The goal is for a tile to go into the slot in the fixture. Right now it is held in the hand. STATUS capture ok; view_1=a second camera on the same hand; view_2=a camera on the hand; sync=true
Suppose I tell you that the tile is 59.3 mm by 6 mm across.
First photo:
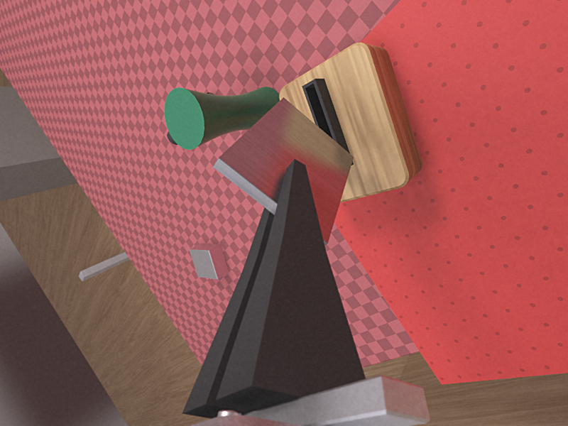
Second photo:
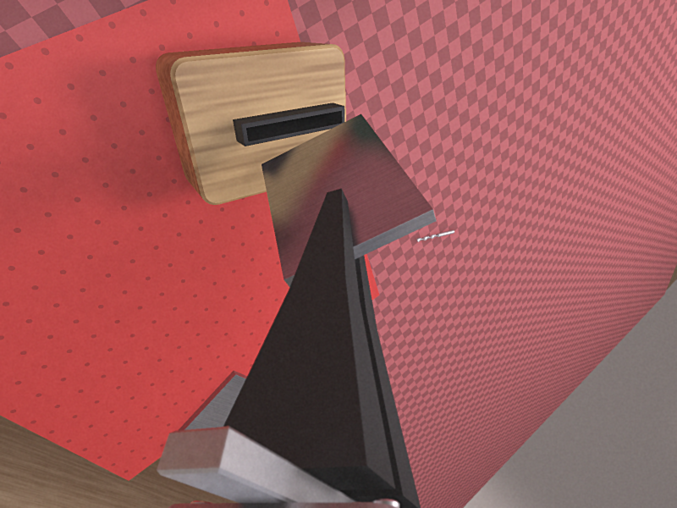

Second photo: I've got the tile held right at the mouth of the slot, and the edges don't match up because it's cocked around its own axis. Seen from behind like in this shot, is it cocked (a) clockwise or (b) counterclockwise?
b
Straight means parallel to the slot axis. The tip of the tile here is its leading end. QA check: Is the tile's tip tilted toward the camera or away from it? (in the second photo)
The tip is tilted 11° away from the camera.
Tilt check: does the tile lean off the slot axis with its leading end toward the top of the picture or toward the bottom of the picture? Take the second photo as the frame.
up
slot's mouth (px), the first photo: [323, 127]
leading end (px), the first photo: [316, 131]
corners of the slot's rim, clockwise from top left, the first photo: [305, 88], [313, 83], [342, 166], [333, 169]
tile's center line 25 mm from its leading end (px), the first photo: [307, 146]
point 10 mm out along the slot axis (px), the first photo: [317, 129]
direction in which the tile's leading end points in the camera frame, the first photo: [0.30, -0.56, 0.77]
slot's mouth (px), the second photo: [297, 125]
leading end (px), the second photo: [312, 143]
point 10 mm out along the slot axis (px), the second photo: [305, 128]
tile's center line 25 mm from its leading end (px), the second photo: [322, 166]
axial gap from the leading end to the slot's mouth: 20.8 mm
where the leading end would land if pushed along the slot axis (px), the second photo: [295, 135]
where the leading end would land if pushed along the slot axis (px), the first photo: [331, 127]
